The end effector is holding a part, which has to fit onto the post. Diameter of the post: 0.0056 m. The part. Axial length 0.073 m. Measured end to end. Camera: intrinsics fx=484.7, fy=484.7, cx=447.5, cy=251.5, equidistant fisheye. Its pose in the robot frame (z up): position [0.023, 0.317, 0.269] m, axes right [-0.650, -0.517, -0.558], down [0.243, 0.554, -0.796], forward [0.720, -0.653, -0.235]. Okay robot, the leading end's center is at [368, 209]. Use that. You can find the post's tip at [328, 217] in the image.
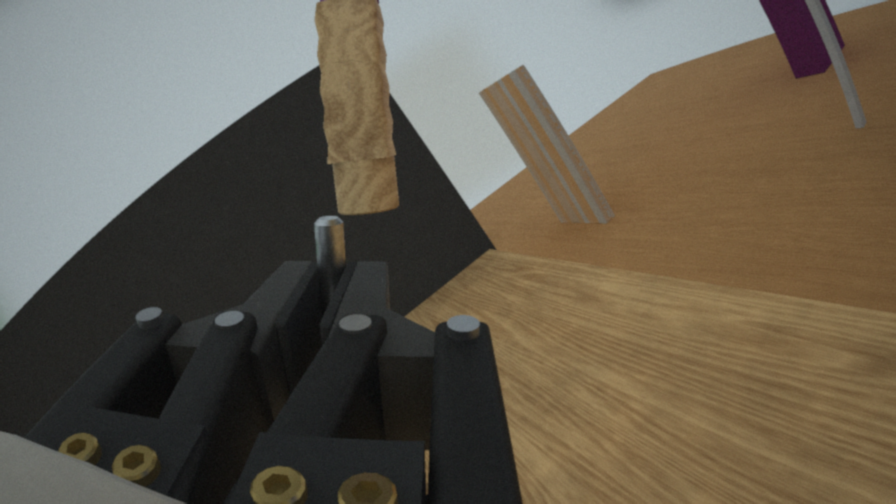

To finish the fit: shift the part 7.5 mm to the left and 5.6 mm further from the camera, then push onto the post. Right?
Not yet. Tilt the part's rear end 4° to the right and 4° nearer to the camera, pivoting on its leading end. Then make that move, and push it straight on.
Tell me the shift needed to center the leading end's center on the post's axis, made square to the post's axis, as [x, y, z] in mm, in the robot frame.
[8.0, 1.3, 4.7]
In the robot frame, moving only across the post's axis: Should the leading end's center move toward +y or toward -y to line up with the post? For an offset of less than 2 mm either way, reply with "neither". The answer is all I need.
neither
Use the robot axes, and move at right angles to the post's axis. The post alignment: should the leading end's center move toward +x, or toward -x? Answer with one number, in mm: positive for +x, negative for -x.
8.0
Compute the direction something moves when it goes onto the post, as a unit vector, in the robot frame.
[0.44, 0.35, -0.83]
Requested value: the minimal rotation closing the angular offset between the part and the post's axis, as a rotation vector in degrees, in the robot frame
[1, -5, -2]
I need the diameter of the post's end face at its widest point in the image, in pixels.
19
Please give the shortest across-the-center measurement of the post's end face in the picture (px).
4
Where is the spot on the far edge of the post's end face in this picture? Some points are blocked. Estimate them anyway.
[328, 215]
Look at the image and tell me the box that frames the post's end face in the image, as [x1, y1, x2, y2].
[318, 215, 337, 220]
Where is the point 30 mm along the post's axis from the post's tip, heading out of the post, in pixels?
[323, 57]
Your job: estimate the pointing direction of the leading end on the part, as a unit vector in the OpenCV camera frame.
[0.09, 0.97, 0.24]
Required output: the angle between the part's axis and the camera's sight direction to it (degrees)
82
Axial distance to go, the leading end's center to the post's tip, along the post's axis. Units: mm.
2.3 mm
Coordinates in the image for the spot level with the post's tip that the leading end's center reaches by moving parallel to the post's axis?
[369, 222]
